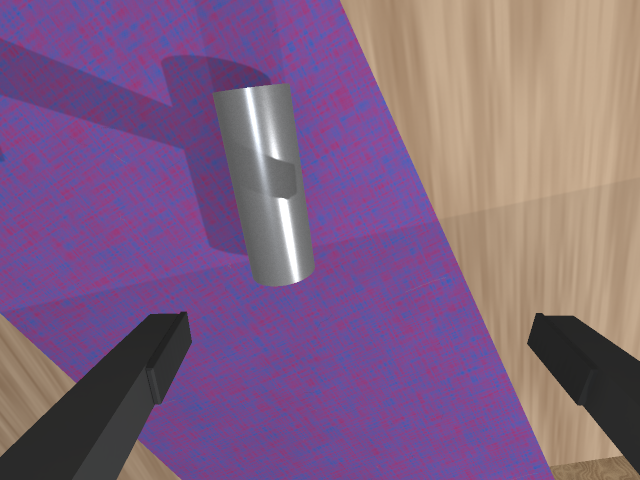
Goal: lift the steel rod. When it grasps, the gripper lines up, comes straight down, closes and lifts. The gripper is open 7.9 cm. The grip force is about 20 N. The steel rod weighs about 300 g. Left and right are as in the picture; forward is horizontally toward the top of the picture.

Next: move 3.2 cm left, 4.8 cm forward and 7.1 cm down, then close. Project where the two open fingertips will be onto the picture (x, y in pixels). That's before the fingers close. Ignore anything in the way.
(149, 97) and (366, 99)

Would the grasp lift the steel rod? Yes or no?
Yes

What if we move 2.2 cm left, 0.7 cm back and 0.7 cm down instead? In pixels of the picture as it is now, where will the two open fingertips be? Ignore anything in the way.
(119, 332) and (425, 334)

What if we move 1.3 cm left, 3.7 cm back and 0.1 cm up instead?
(158, 442) and (452, 443)

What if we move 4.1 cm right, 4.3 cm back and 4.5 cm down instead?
(346, 345) and (545, 346)

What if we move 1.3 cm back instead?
(197, 369) and (518, 370)

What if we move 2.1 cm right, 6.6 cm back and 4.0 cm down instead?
(298, 397) and (490, 398)

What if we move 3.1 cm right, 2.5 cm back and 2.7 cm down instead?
(321, 336) and (560, 337)

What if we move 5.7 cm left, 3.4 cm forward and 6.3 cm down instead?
(74, 138) and (296, 139)
